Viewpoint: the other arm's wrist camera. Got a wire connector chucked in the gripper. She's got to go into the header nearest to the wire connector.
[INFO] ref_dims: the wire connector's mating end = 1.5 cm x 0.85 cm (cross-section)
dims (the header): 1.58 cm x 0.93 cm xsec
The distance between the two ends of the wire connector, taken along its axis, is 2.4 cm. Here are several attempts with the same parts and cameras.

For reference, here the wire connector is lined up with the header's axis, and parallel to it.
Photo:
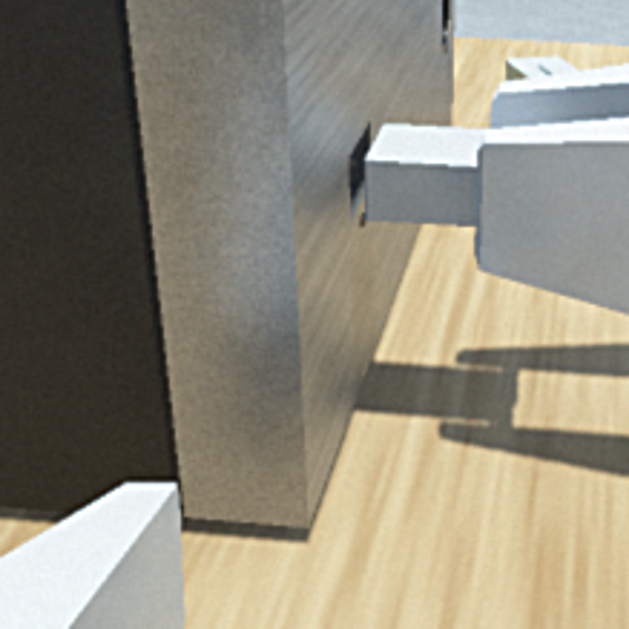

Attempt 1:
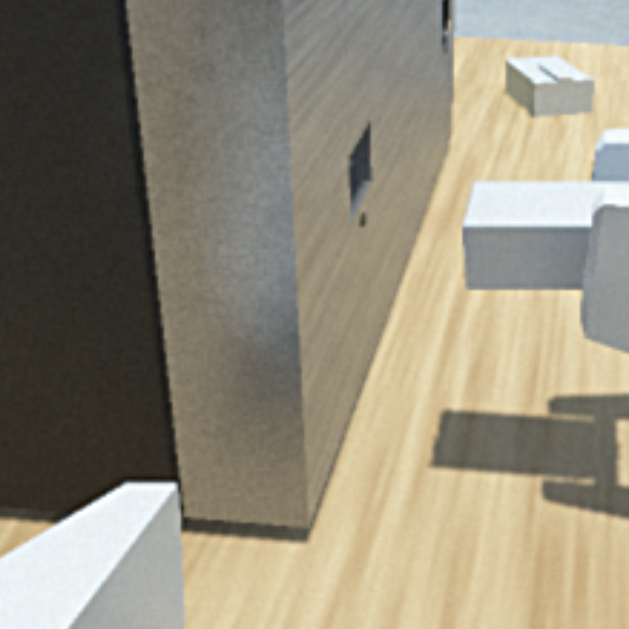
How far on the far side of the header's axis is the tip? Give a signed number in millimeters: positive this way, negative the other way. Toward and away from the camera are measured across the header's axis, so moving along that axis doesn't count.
-10.3
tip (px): [469, 233]
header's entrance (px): [360, 170]
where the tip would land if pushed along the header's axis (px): [343, 225]

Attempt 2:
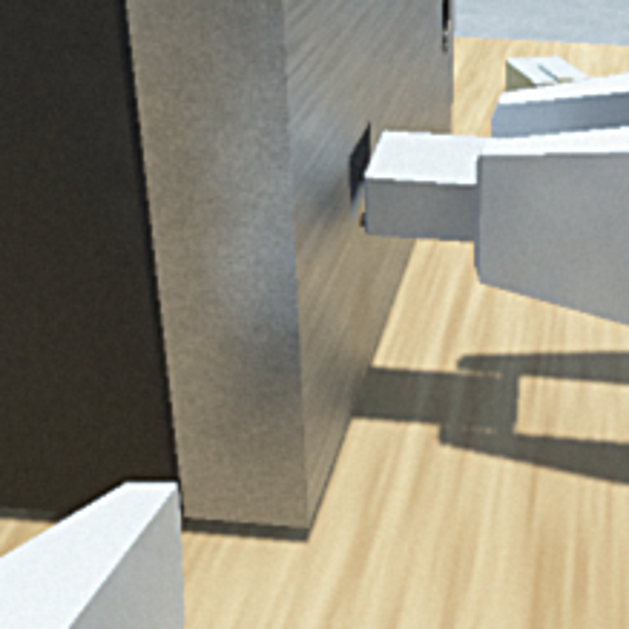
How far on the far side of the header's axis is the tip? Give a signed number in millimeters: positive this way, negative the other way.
-1.3
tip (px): [374, 181]
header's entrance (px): [360, 170]
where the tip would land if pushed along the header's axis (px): [358, 180]

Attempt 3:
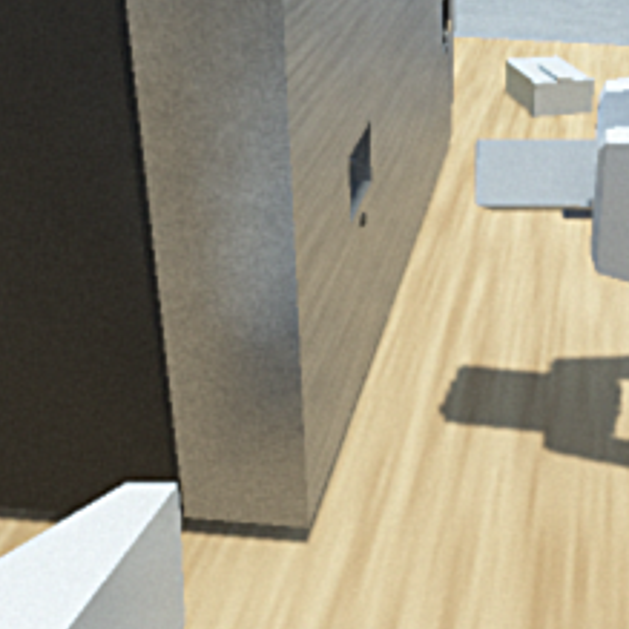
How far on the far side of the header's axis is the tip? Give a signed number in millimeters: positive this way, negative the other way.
-0.1
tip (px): [483, 176]
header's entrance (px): [360, 170]
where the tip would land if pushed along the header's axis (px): [360, 169]

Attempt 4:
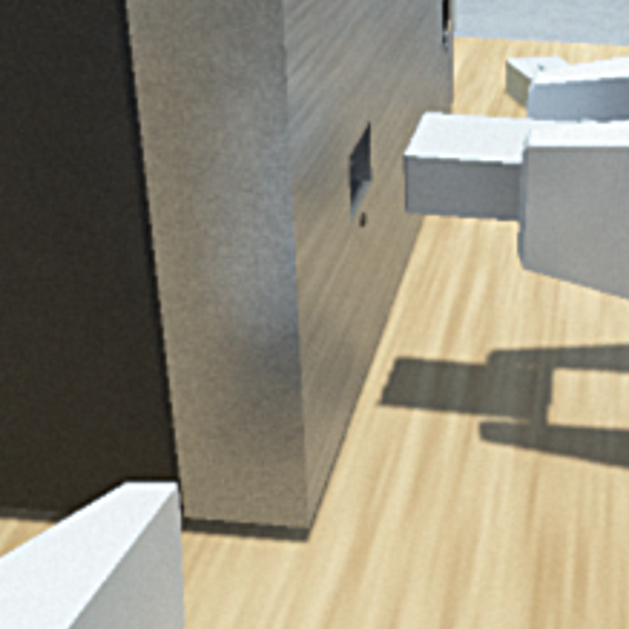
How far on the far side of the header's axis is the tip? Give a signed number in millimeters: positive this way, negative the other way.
1.7
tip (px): [414, 161]
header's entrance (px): [360, 170]
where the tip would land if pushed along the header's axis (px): [363, 158]
